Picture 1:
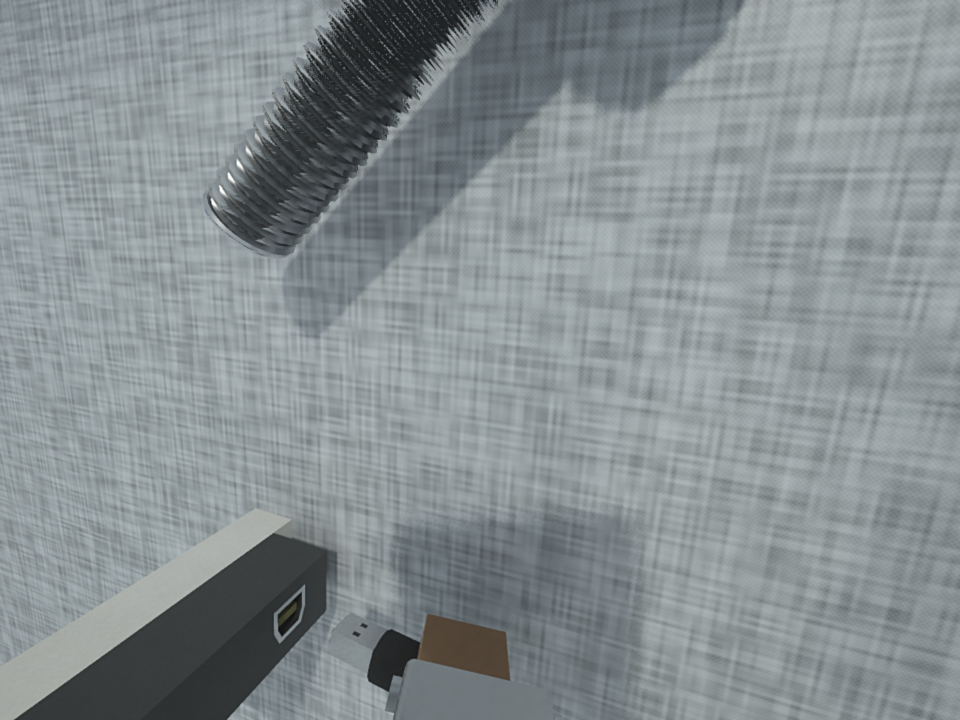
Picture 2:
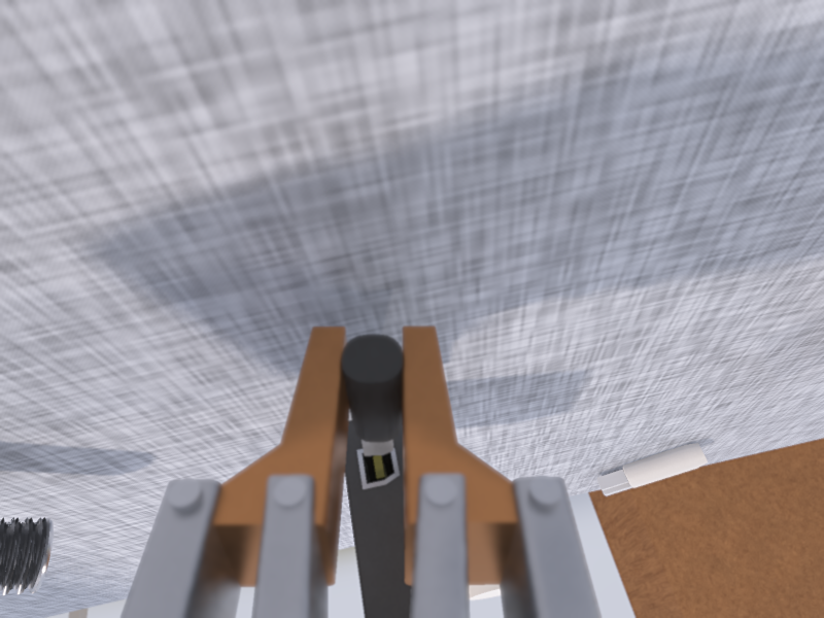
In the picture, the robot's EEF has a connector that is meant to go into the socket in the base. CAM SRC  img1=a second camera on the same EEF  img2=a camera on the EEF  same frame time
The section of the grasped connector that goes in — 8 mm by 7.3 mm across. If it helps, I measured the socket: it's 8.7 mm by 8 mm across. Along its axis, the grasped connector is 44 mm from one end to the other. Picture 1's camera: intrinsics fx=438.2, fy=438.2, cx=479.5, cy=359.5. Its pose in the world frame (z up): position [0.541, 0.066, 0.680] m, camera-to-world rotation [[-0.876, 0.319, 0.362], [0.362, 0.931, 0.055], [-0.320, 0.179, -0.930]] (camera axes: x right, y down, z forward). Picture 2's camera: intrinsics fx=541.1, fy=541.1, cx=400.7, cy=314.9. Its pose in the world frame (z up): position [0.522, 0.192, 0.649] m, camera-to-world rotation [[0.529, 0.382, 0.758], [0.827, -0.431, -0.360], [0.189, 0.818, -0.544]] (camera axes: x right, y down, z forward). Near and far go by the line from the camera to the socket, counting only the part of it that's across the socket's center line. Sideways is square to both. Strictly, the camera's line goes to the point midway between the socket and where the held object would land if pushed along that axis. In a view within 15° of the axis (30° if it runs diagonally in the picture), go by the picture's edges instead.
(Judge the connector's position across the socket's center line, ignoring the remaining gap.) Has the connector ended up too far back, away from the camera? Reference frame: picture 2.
Yes
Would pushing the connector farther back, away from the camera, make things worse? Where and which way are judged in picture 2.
Yes
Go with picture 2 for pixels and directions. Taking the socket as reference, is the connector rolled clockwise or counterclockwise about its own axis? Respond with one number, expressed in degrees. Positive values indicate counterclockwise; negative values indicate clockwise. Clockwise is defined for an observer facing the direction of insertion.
-10
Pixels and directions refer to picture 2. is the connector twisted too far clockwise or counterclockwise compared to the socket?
clockwise
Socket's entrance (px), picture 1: (290, 615)
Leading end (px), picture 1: (338, 633)
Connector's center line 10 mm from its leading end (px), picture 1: (372, 650)
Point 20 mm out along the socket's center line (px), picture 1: (356, 641)
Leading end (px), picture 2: (378, 440)
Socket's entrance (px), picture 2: (378, 465)
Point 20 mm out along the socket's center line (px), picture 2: (368, 440)
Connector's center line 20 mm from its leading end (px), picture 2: (376, 408)
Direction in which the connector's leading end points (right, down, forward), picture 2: [-0.01, 0.55, 0.84]
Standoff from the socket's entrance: 0.0134 m
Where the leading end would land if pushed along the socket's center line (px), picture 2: (384, 457)
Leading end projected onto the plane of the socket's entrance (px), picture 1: (295, 616)
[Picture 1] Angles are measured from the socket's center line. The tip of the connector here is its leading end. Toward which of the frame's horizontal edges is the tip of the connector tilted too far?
Toward the top edge
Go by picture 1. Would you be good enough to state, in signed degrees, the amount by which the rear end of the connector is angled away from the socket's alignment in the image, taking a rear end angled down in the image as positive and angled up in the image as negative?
+4°
